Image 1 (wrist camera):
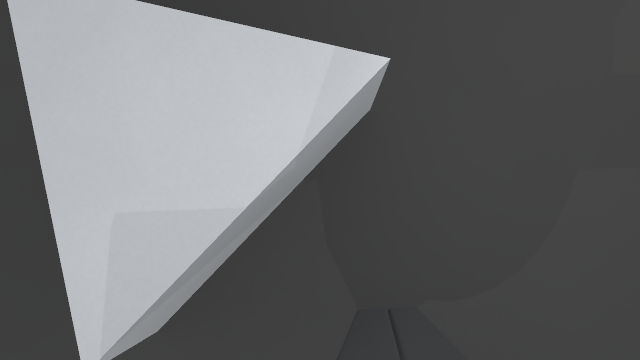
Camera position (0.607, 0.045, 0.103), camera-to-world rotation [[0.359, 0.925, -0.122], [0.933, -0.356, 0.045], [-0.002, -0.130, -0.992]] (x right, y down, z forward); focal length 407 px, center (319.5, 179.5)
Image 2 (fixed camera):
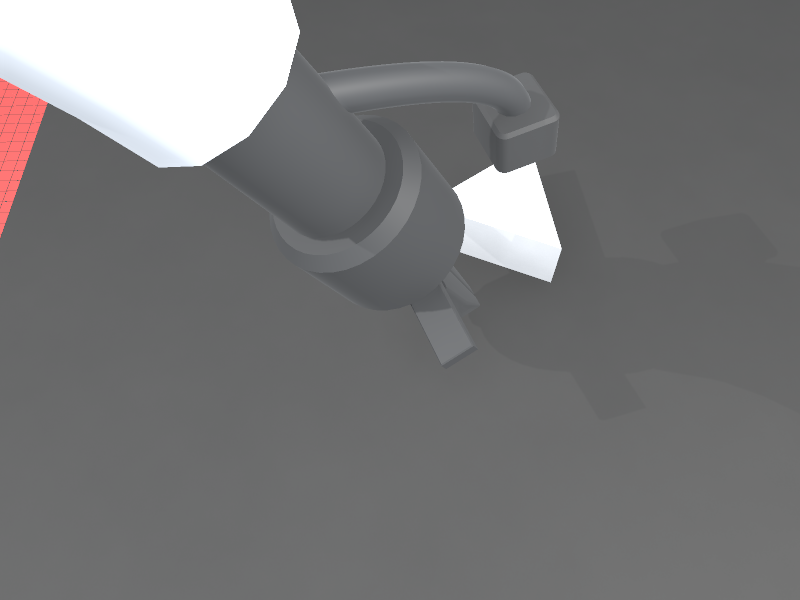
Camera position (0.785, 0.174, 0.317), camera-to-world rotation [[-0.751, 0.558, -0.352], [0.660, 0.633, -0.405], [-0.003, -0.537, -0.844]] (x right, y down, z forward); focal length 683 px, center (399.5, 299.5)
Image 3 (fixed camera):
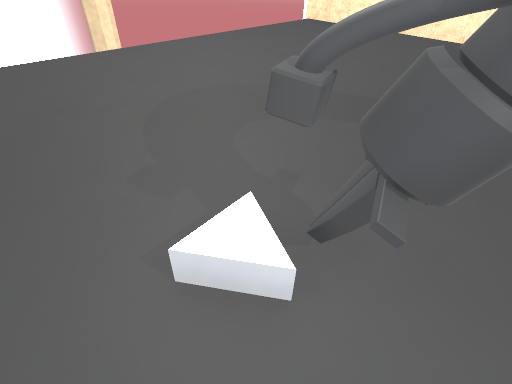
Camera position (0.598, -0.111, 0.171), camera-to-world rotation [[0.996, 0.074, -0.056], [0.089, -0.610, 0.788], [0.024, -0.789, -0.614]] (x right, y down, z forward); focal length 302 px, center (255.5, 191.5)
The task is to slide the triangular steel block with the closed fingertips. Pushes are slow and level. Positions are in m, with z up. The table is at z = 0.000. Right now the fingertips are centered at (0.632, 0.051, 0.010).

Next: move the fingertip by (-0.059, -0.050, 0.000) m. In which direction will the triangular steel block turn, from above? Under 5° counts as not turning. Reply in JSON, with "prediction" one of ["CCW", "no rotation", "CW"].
{"prediction": "CW"}

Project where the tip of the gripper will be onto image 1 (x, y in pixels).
(92, 162)

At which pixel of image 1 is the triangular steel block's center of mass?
(187, 143)

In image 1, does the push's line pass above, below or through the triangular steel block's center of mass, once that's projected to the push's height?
Below it
